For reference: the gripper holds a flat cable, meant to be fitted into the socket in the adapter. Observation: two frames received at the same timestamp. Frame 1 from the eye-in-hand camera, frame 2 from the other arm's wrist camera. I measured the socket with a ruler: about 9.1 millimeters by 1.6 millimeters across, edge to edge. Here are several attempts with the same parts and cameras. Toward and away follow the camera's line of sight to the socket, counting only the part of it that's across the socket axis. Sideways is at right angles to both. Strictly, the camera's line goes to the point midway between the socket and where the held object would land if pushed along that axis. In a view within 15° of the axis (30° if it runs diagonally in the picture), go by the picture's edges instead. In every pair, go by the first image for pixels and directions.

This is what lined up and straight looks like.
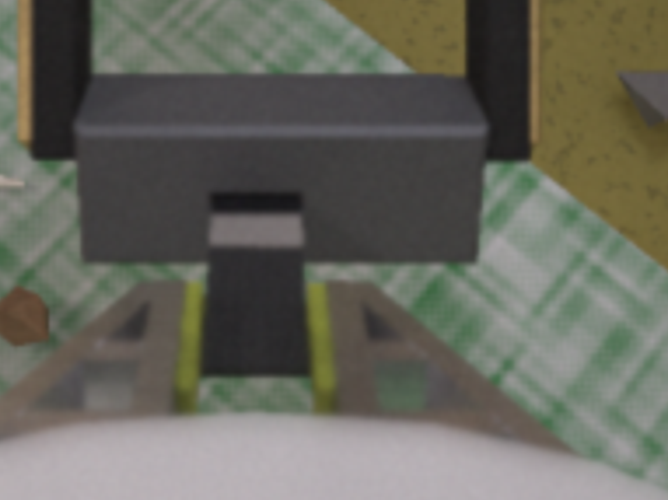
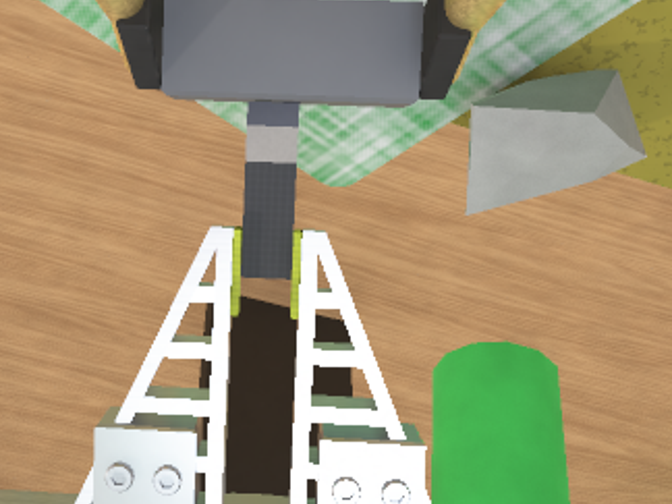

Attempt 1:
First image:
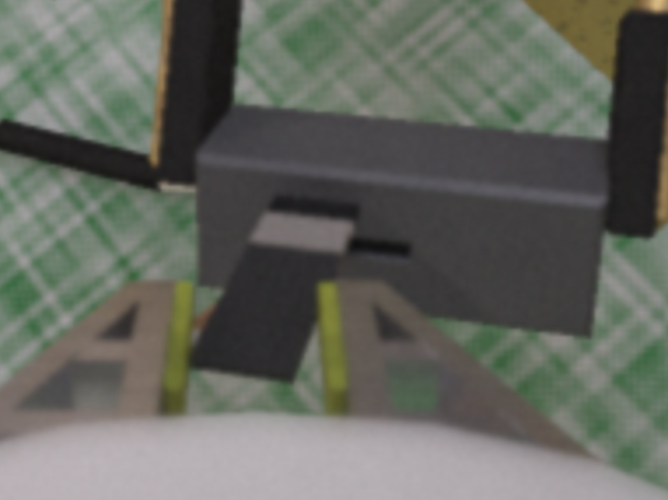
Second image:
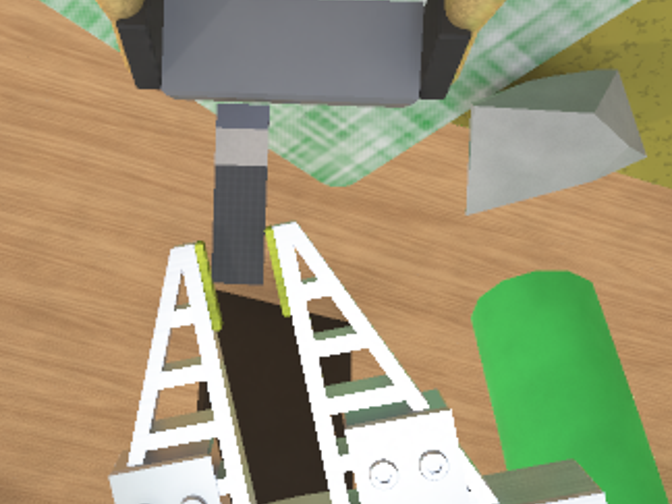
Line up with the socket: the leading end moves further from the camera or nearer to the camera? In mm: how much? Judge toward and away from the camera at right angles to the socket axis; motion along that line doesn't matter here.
2.7 mm further

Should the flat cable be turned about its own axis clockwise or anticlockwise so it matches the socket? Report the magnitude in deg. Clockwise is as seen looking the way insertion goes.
0°

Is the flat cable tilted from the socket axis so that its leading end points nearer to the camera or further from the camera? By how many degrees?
1° nearer

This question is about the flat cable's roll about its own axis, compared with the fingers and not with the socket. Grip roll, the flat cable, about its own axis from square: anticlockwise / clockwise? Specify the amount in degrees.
0°

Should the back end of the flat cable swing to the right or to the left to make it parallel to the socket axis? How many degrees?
1° left
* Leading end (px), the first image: (316, 204)
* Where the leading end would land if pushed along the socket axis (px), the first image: (318, 201)

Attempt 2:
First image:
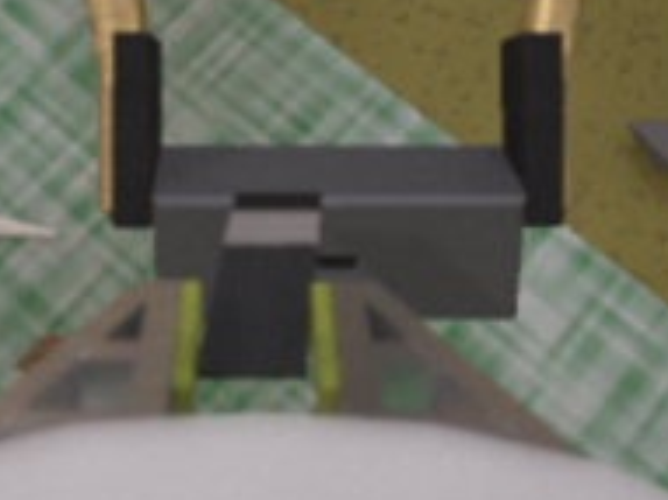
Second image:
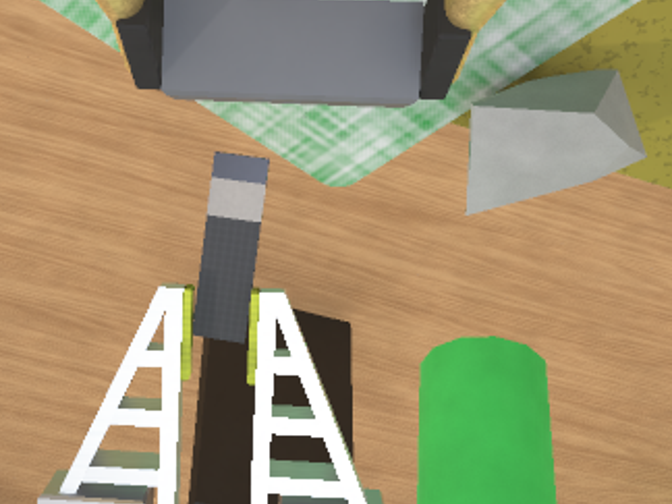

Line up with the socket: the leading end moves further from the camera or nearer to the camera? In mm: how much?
12.5 mm further

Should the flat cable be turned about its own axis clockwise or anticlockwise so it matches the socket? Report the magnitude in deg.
3° clockwise

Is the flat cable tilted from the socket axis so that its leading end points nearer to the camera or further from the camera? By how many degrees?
3° nearer

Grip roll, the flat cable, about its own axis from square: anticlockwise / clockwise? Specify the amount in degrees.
3° anticlockwise

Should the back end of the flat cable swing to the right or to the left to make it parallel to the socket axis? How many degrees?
6° right
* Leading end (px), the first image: (278, 198)
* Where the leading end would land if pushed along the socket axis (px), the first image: (277, 163)

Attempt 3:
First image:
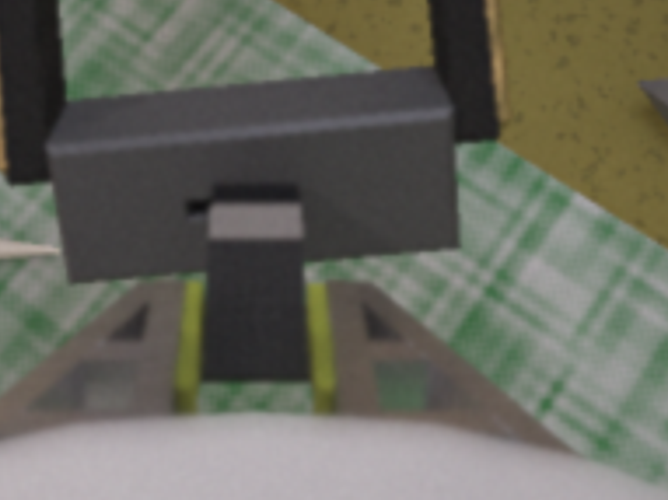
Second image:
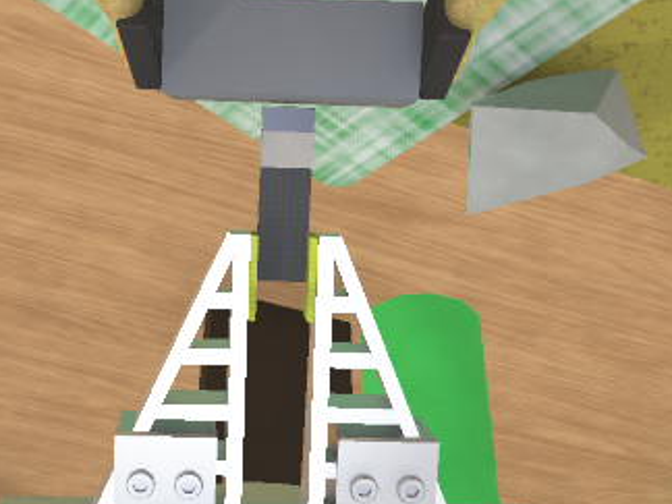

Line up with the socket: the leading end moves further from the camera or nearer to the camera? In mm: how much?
2.3 mm further

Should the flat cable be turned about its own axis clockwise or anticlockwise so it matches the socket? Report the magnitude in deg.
6° anticlockwise

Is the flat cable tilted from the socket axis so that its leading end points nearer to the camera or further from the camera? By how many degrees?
7° nearer

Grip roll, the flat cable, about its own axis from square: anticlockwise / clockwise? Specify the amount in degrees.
0°

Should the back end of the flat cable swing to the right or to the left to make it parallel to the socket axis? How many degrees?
1° left
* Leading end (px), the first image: (255, 189)
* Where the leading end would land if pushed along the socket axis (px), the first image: (255, 185)
